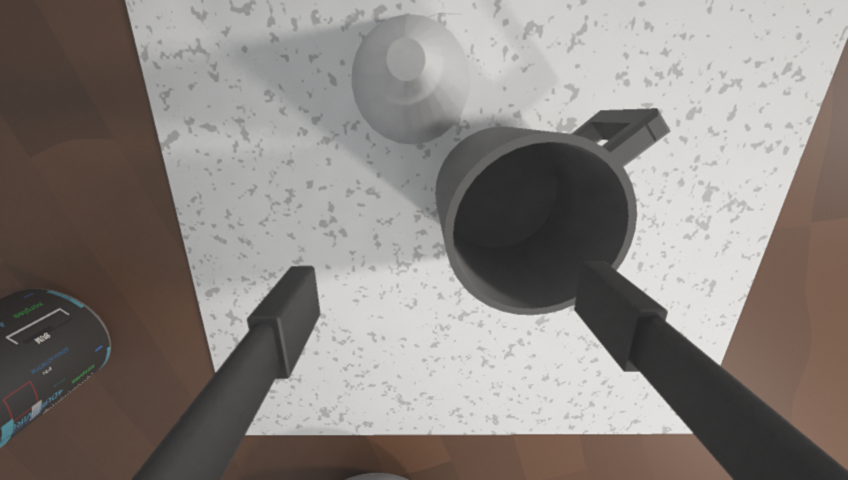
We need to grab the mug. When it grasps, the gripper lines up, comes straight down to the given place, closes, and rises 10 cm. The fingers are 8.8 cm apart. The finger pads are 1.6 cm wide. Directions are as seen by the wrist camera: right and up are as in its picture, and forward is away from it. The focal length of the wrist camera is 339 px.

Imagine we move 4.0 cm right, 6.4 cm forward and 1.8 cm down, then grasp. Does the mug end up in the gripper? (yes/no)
no

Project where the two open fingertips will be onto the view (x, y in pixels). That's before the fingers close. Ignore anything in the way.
(432, 306) and (598, 303)

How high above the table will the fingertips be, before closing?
5.7 cm
